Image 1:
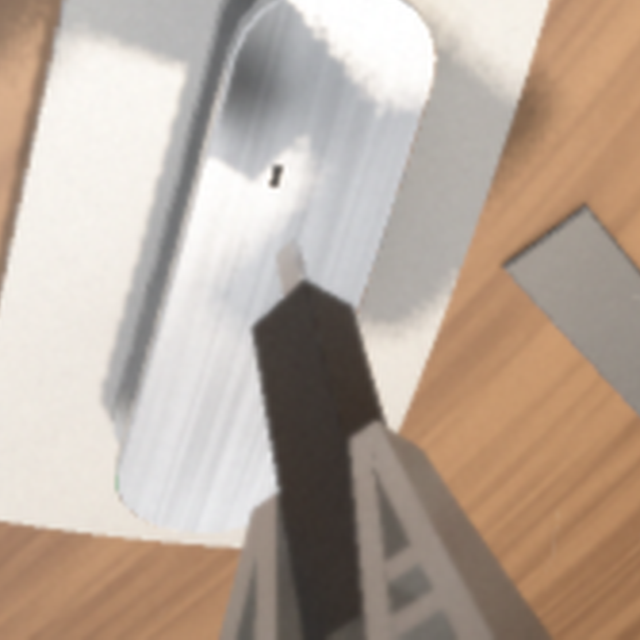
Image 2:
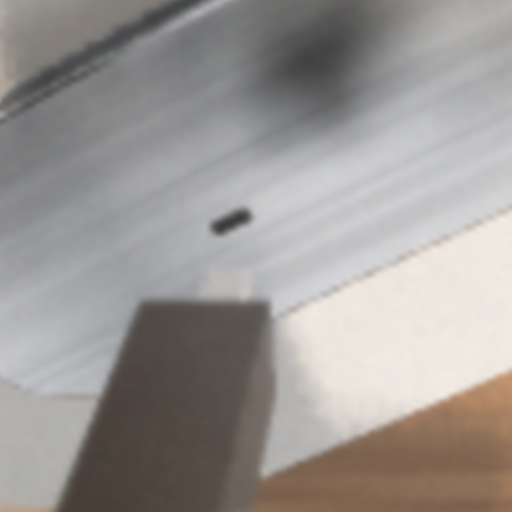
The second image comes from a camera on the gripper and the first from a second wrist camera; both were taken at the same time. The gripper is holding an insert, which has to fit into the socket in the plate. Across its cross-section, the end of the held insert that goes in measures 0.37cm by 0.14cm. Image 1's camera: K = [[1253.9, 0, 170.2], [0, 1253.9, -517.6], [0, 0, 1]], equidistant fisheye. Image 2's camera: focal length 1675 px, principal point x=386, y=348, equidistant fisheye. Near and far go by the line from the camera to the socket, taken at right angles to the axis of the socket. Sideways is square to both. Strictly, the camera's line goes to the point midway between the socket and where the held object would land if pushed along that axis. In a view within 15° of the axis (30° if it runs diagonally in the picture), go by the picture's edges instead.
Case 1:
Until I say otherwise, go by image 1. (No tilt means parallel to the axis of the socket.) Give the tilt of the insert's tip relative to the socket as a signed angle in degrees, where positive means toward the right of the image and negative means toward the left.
+1.5°
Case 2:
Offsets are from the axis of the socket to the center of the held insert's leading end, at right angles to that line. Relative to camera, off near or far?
Far
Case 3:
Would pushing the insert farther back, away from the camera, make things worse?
Yes
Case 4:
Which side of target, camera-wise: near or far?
Far.
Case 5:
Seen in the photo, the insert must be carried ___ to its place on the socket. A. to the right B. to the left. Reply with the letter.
A
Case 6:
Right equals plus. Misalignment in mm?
-1 mm
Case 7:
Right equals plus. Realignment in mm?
1 mm
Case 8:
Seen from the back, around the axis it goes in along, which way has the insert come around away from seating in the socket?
Clockwise
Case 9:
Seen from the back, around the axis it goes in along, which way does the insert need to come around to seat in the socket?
Counterclockwise
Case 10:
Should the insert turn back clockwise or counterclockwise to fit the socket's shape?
counterclockwise
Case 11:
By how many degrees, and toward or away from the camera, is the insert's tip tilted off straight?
2.7 degrees, toward the camera.
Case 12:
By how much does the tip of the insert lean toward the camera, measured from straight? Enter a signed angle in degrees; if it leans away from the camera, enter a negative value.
2.7°
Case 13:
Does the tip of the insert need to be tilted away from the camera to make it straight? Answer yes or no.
yes
